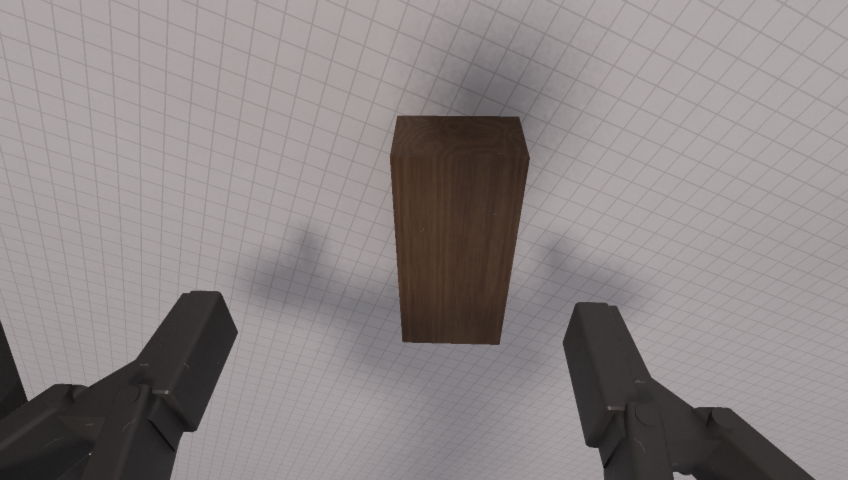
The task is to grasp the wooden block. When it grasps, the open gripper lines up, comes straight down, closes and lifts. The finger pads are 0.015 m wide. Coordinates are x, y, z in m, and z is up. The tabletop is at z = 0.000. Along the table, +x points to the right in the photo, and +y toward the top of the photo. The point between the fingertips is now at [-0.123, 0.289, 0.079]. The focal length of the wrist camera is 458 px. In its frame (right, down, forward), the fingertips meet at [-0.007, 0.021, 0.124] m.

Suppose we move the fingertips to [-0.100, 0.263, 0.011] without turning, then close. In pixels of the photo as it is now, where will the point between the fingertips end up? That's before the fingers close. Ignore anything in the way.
[469, 230]

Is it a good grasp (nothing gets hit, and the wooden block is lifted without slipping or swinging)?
Yes

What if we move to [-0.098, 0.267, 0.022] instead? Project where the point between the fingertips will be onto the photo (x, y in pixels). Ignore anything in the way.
[476, 241]

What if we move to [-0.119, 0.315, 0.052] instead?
[418, 180]
